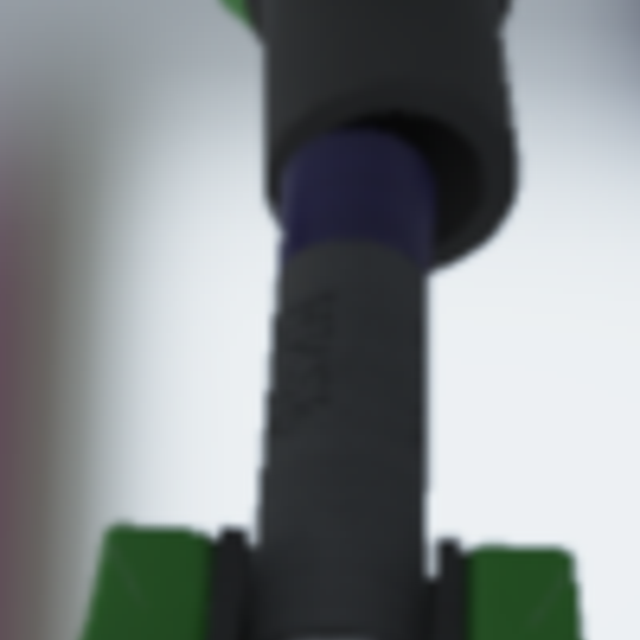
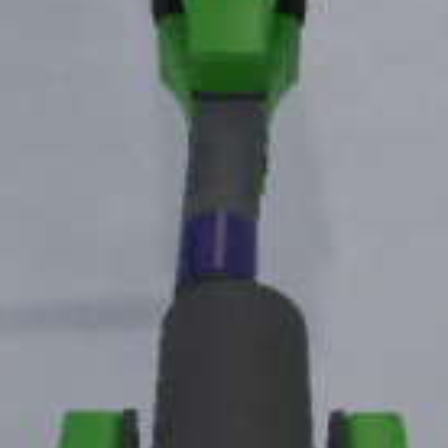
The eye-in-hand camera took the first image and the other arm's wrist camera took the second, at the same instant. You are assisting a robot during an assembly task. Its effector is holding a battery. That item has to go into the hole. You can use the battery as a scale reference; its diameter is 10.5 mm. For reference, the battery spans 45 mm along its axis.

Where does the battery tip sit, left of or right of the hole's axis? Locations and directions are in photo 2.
Left
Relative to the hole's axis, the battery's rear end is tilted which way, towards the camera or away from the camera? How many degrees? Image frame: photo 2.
3.5° towards
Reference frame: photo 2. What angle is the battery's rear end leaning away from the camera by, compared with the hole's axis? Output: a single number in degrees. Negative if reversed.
-3.5
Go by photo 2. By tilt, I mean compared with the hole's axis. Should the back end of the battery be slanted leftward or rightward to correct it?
It should be slanted leftward.
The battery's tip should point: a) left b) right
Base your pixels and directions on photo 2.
b
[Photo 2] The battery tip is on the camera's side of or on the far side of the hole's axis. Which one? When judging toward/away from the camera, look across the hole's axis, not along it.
Camera's side
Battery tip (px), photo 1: (357, 186)
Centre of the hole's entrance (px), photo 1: (392, 185)
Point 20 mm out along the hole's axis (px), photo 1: (405, 377)
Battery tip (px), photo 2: (214, 300)
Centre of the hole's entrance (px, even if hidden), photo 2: (233, 334)
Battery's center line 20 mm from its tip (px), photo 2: (221, 200)
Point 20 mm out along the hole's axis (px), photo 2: (234, 236)
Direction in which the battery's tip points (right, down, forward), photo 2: [-0.04, 0.73, -0.69]
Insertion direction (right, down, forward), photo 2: [-0.01, 0.68, -0.73]
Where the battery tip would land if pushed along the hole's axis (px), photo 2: (214, 318)
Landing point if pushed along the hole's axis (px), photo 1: (356, 157)
